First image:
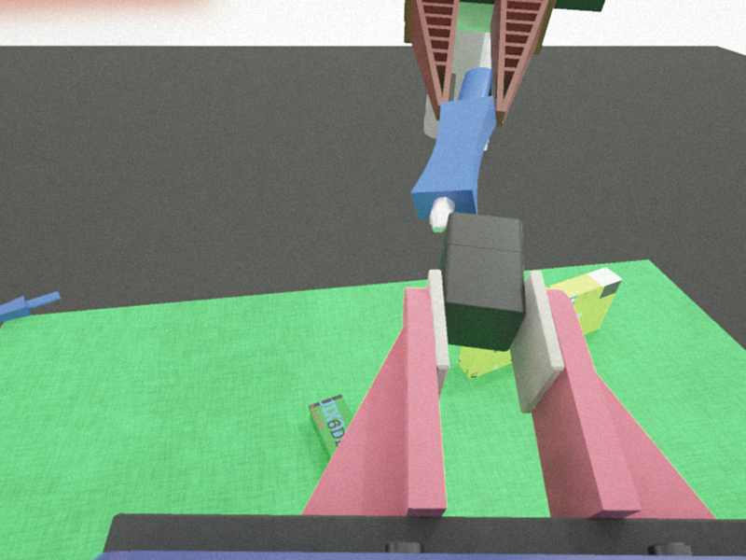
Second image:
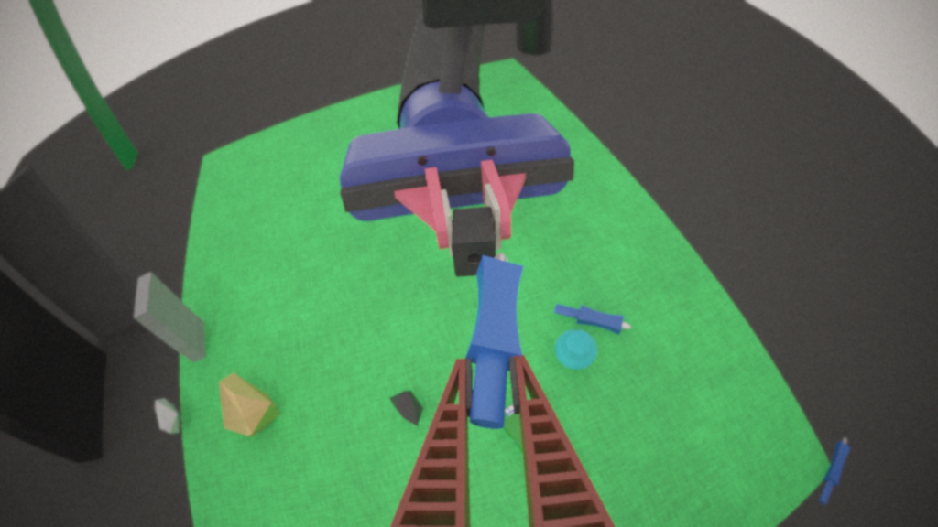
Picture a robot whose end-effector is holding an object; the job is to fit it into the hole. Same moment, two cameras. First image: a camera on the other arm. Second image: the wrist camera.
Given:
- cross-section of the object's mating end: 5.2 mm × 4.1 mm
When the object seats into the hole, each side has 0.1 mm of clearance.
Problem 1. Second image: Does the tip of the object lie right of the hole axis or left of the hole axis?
right
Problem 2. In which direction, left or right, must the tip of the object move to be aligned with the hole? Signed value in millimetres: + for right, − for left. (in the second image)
-9.8
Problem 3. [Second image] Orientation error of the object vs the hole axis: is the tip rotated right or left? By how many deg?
7° right
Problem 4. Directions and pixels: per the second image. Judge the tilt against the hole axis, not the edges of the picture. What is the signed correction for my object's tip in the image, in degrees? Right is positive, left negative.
-7°
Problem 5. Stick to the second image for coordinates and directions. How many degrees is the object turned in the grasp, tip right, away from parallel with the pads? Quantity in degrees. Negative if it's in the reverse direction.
7
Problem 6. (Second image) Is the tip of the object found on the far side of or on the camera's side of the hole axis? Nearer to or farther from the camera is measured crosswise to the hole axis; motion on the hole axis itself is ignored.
camera's side
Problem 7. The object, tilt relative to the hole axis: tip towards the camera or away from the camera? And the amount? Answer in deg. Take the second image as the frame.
0°
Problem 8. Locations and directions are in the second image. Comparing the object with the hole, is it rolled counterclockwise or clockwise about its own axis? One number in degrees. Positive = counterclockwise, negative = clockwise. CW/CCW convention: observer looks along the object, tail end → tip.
-18
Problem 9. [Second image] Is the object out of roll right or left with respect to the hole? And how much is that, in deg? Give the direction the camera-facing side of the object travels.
18° right
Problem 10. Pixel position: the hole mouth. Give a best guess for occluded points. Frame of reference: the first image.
[478, 240]
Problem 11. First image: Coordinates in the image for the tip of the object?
[437, 229]
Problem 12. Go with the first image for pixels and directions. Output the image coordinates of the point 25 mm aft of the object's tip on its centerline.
[455, 161]
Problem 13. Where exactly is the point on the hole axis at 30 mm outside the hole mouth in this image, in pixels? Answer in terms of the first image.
[481, 156]
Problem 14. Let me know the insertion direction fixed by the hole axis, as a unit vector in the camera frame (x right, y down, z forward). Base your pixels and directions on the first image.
[-0.15, 0.80, -0.58]
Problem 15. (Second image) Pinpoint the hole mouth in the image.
[474, 259]
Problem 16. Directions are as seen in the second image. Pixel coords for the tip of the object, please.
[500, 255]
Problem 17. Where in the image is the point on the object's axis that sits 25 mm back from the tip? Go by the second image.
[497, 303]
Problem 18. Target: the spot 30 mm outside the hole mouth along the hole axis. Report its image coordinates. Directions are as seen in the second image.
[476, 319]
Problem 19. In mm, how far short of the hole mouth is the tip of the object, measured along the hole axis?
0.3 mm
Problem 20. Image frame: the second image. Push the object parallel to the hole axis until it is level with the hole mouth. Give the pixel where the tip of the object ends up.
[500, 254]
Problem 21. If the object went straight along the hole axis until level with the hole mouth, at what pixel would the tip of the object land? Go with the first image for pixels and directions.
[437, 230]
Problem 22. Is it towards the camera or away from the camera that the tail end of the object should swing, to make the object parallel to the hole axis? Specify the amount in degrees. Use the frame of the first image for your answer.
1° towards
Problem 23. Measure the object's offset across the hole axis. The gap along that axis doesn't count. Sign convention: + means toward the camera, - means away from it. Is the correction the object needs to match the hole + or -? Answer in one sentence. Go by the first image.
The correction is -.
